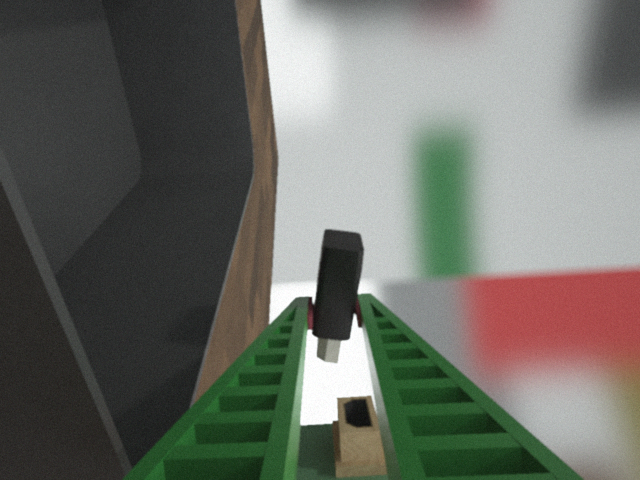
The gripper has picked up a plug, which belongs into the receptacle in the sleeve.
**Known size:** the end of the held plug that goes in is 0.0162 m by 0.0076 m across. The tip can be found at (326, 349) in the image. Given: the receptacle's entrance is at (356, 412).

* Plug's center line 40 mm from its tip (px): (342, 243)
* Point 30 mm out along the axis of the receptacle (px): (353, 333)
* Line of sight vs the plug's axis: 58°
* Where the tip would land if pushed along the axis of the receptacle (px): (330, 409)
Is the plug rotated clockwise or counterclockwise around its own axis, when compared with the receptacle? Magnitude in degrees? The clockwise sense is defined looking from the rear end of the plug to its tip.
Clockwise, 2°
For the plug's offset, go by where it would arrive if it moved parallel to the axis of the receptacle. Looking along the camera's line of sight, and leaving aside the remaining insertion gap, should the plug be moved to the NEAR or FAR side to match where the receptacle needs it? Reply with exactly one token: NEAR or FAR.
NEAR
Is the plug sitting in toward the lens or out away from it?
out
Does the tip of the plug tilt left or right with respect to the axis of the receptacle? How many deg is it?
Left, 10°
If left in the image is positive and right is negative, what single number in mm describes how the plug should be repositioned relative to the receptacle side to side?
-9.5 mm
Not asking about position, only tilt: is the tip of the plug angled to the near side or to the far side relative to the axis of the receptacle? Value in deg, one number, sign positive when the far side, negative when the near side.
8
